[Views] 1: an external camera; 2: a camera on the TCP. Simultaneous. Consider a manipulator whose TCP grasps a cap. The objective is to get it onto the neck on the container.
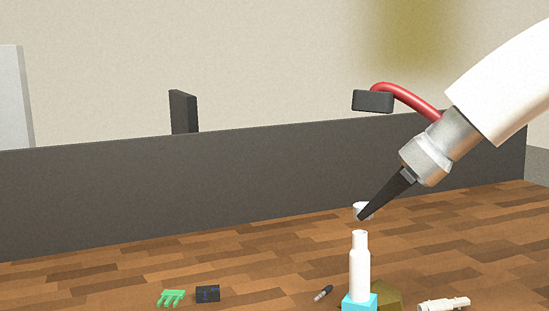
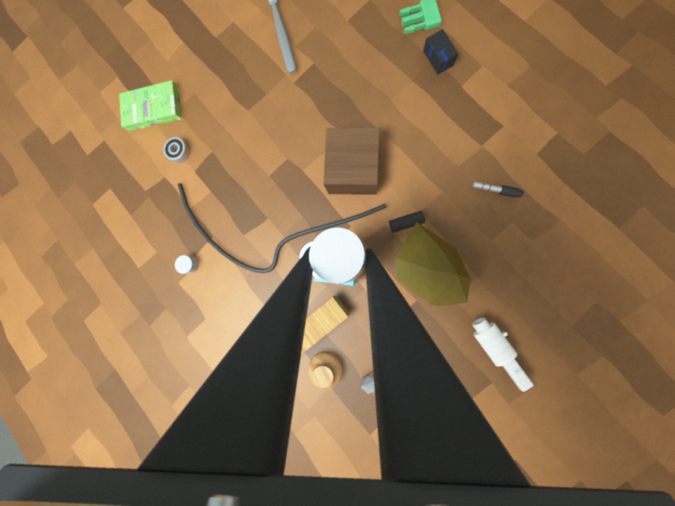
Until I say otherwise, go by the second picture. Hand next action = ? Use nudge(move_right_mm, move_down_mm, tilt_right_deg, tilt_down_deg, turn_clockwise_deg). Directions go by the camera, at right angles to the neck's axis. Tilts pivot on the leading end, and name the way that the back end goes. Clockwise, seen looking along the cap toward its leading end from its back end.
nudge(-15.0, -1.5, 3, 3, 0)
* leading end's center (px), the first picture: (363, 216)
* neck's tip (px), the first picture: (359, 232)
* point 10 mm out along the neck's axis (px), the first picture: (359, 223)
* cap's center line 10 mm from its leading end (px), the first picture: (363, 208)
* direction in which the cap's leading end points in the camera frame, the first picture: [0.09, 0.96, 0.25]
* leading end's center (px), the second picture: (341, 258)
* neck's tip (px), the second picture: (315, 257)
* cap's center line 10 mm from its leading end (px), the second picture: (338, 256)
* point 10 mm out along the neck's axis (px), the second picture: (311, 256)
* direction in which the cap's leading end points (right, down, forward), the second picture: [0.18, 0.13, 0.98]
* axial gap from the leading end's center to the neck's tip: 13.1 mm
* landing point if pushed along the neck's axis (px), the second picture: (344, 260)
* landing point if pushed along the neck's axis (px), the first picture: (363, 227)
